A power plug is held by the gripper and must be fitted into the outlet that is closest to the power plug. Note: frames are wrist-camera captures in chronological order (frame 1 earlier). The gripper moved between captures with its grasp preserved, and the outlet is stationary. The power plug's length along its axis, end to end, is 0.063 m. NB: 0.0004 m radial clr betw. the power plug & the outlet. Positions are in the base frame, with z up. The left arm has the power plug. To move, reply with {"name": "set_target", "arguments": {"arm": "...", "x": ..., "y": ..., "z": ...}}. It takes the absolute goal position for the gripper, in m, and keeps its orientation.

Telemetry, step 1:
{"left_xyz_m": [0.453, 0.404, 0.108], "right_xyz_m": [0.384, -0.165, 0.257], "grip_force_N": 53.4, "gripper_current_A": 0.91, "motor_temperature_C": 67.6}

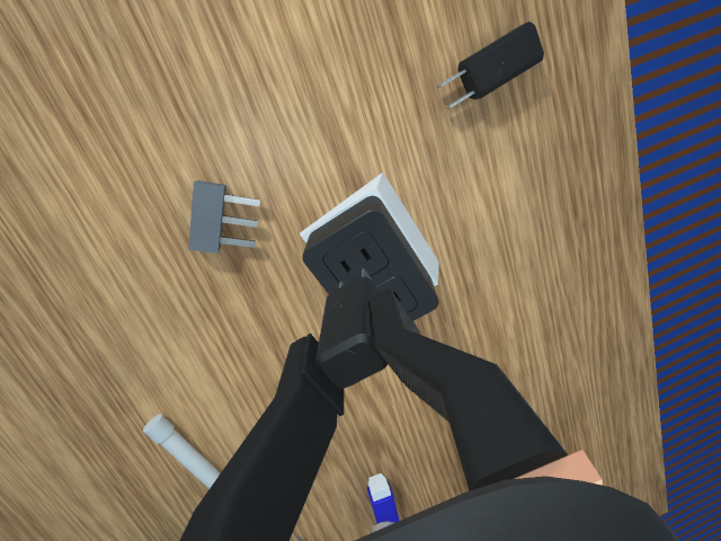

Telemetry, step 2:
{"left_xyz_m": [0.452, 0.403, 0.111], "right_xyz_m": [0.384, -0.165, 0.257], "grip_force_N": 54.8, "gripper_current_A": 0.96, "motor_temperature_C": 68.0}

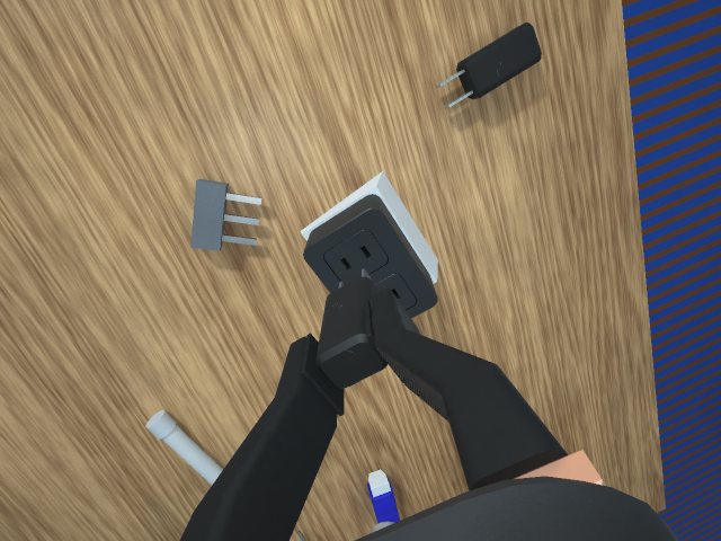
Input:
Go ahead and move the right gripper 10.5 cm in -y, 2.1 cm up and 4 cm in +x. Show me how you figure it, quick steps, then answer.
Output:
Now at [0.384, -0.165, 0.257]
Move by [0.040, -0.105, 0.021]
x: 0.384 + 0.040 = 0.424
y: -0.165 - 0.105 = -0.270
z: 0.257 + 0.021 = 0.278
Answer: {"name": "set_target", "arguments": {"arm": "right", "x": 0.424, "y": -0.270, "z": 0.278}}
